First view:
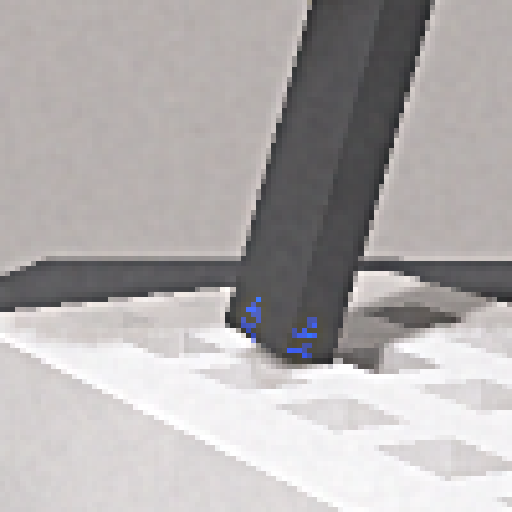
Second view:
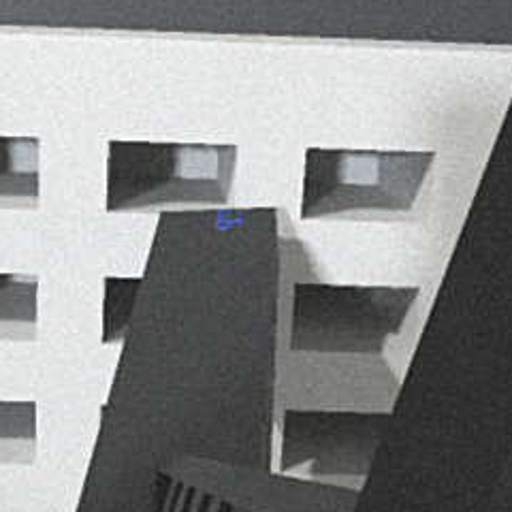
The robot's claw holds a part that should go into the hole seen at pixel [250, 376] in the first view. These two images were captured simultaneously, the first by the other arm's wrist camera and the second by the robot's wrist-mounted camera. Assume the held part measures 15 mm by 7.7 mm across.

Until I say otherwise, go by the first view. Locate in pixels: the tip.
[276, 344]
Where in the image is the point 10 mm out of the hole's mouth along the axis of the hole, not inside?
[247, 299]
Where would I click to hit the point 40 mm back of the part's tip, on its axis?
[358, 47]
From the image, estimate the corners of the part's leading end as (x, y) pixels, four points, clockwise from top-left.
[223, 323], [270, 329], [331, 365], [283, 359]
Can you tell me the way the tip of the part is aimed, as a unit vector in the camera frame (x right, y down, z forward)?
[-0.24, 0.94, 0.23]
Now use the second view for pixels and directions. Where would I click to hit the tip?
[220, 234]
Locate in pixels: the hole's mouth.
[171, 178]
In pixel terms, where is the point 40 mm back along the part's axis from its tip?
[188, 436]
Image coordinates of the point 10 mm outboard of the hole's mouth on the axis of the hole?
[174, 193]
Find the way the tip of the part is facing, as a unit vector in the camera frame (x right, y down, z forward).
[0.15, -0.47, 0.87]
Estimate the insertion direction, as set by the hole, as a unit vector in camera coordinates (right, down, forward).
[-0.01, -0.24, 0.97]
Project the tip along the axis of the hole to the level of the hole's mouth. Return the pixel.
[218, 230]
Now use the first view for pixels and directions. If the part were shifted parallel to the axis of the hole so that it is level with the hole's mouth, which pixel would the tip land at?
[277, 362]
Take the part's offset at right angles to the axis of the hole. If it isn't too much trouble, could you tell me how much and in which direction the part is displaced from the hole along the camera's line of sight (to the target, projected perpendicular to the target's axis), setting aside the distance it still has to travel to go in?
8.8 mm away from the camera
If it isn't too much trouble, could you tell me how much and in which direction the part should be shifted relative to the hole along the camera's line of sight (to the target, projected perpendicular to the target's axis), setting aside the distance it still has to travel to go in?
8.8 mm toward the camera
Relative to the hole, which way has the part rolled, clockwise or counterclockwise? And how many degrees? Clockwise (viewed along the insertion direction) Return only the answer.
counterclockwise, 8°
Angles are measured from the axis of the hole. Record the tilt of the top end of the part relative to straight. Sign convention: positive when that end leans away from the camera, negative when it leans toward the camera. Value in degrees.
-2°
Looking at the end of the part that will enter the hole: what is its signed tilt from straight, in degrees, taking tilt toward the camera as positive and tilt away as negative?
-2°
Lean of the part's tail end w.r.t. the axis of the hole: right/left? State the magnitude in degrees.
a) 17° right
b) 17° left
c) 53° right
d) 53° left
a
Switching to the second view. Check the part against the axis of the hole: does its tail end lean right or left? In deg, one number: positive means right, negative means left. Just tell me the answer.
-9
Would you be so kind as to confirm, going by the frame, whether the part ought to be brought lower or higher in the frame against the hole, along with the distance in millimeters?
Higher, 7.0 mm
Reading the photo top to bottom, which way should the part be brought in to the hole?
Toward the top
